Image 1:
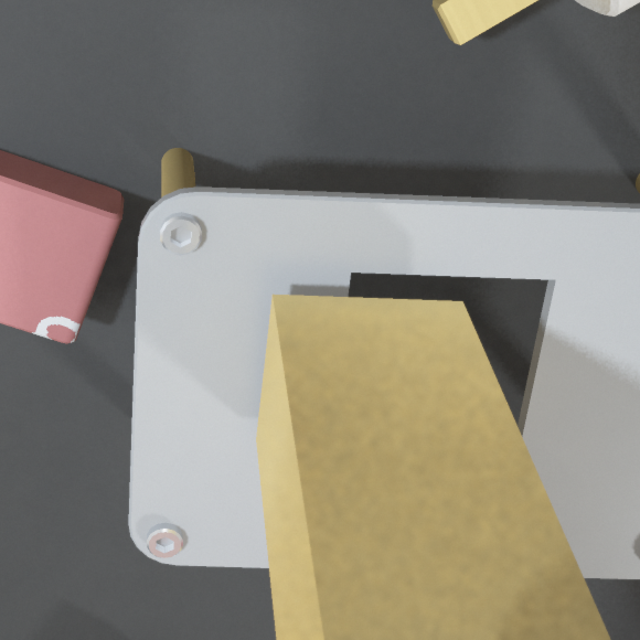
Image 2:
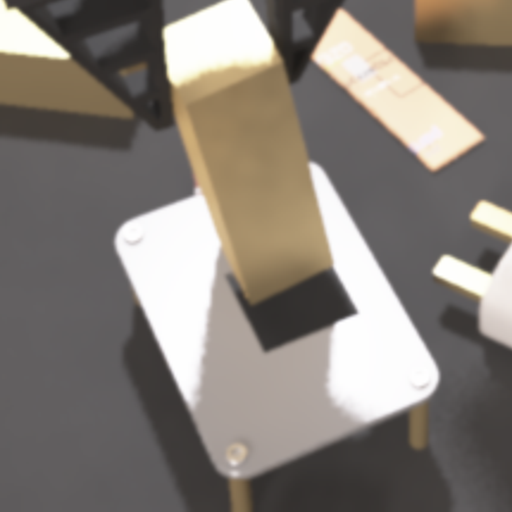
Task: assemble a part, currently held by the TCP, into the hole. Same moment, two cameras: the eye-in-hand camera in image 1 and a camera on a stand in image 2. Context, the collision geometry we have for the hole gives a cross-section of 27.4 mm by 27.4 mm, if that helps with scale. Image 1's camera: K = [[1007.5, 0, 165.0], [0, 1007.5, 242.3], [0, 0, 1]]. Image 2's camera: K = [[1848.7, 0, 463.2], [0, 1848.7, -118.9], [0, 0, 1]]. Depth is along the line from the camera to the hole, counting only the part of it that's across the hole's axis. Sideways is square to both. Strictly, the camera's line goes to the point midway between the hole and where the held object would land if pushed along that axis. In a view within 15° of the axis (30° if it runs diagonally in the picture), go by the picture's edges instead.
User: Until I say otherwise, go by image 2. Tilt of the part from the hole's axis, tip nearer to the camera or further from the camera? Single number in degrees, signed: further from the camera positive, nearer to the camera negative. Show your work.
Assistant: If it were straight, the part would be seen about 38° from end-on
It's seen about 36° from end-on
Its rear end leans 38 - 36 = 2° nearer to the camera, so its tip points further from the camera
Answer: 2
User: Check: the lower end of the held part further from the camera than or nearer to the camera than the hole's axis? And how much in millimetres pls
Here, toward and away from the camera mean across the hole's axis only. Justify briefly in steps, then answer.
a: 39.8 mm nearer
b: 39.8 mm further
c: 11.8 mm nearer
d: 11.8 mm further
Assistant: Image 2: tip at (275, 250), hole at (292, 294)
Image 1: tip at (354, 373), hole at (438, 366)
Let g be the gap along the axis, d the offset away from image 2's camera, and s the offset to the right in image 2
s ≈ -3.7 mm
In image 2 it looks 11.7 mm out along the axis: 0.59 g + 0.81 d = 11.7
In image 1 it looks -3.6 mm out along the axis: 0.55 g - 0.64 d - 0.53 s = -3.6
Solving: g = 3.6 mm, d = 11.8 mm
Answer: d
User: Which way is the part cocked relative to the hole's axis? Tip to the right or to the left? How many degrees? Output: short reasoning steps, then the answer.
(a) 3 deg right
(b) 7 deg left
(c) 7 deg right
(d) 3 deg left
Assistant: Tip at (275, 250)
50 mm back along its center line: (240, 135)
If it were straight, that would be at (266, 126)
The difference has a component of 26.0 px to the left
At about 4.06 px/mm, that's 26.0 / 4.06 = 6.4 mm
Its rear end leans asin(6.4 / 50) = 7° that way, so its tip points to the right
Answer: c
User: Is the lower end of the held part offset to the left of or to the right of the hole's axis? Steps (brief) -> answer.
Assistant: Tip at (275, 250), hole at (292, 294)
Gap along the axis ≈ 3.7 mm
Pushed straight in, it lands at (276, 259)
Its miss has a component of 13.9 px to the left
Scale that way ≈ 3.79 px/mm
Offset = 13.9 / 3.79 = 3.7 mm
Answer: Left
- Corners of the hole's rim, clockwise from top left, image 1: (350, 272), (555, 280), (518, 452), (329, 446)
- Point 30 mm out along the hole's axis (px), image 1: (506, 502)
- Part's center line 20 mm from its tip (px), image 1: (380, 479)
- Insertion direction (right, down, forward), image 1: [0.00, -0.39, 0.92]
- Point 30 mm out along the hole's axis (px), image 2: (287, 222)
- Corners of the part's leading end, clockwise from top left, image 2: (216, 237), (299, 198), (335, 264), (250, 305)
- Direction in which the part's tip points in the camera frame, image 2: [0.10, 0.71, 0.70]
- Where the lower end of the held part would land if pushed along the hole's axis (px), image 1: (349, 359)
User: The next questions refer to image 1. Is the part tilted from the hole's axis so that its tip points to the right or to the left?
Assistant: Right
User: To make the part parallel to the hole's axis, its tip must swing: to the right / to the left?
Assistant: Left
